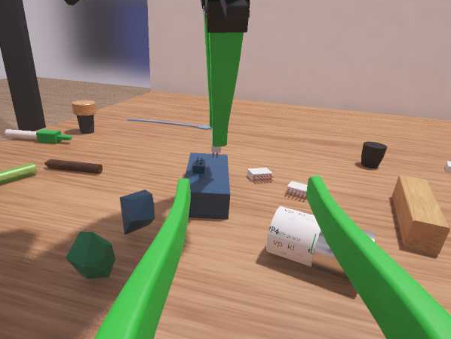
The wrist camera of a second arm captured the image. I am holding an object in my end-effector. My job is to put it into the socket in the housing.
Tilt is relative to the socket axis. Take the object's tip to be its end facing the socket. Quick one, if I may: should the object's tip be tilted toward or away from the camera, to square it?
Toward
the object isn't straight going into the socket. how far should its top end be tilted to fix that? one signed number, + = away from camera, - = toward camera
+21°
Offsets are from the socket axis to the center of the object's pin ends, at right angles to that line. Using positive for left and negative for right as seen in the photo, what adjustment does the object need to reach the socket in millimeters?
+13.5 mm
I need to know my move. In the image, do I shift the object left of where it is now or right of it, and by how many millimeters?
Left of it, 13.5 mm
